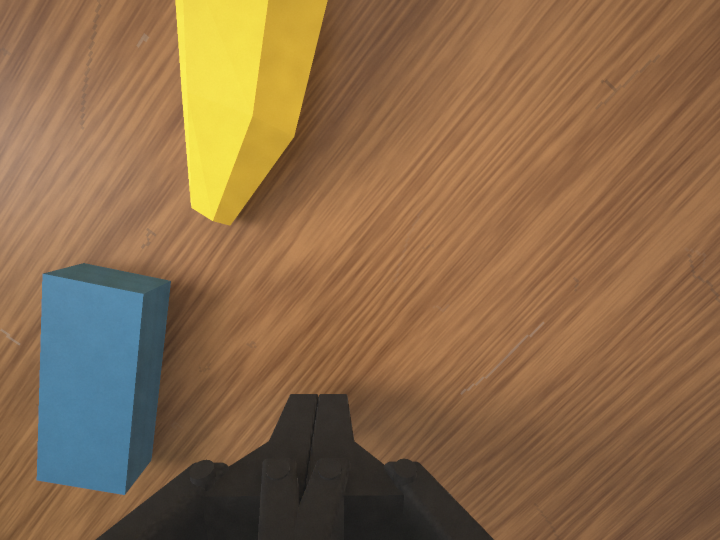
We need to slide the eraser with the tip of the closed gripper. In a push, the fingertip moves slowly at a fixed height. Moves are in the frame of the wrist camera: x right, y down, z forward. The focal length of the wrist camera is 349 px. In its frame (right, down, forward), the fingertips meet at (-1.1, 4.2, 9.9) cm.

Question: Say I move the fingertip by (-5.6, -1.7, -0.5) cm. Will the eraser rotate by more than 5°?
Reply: Yes
